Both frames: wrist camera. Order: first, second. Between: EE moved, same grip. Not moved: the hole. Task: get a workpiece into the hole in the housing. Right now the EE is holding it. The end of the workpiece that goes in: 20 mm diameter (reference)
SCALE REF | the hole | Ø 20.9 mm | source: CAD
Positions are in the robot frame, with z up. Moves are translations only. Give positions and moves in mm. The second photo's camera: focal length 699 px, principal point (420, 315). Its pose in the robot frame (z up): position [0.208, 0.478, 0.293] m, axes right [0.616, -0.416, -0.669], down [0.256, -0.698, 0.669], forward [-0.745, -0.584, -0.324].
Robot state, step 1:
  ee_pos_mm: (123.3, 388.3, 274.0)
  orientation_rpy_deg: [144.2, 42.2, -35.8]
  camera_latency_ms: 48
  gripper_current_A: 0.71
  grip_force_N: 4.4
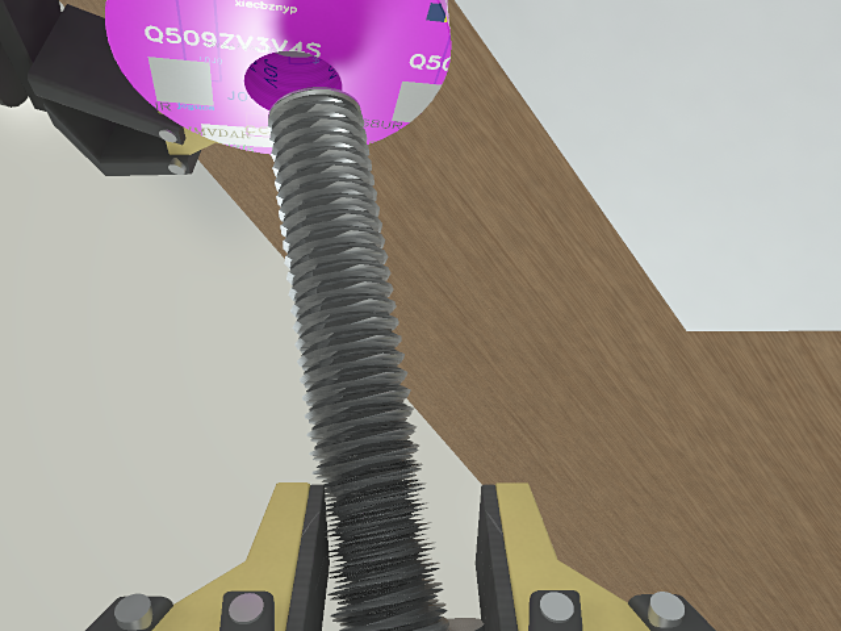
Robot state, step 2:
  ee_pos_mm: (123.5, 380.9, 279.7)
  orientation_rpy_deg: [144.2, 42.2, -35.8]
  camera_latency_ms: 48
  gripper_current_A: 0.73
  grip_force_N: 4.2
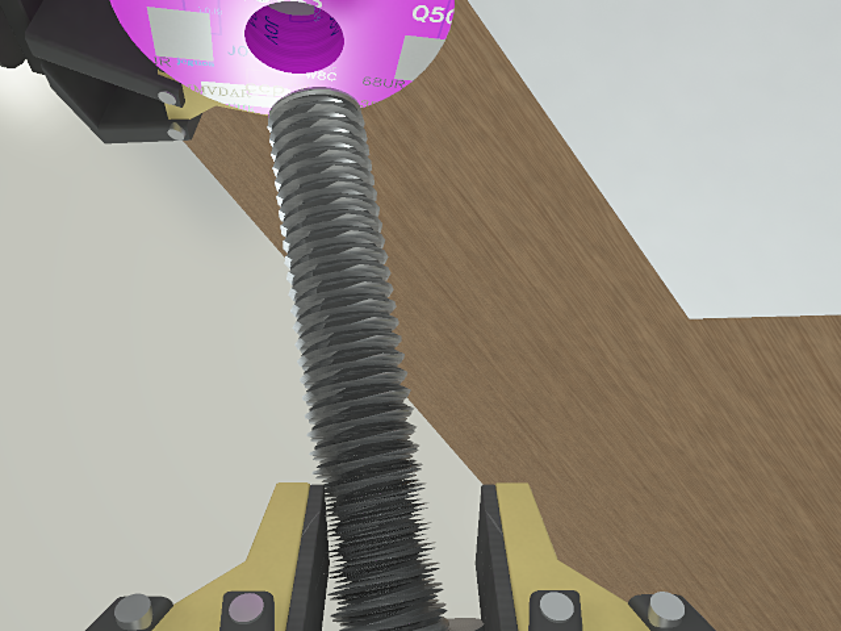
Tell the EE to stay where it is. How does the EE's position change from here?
(0.0, 0.0, 0.0)

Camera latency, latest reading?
48 ms
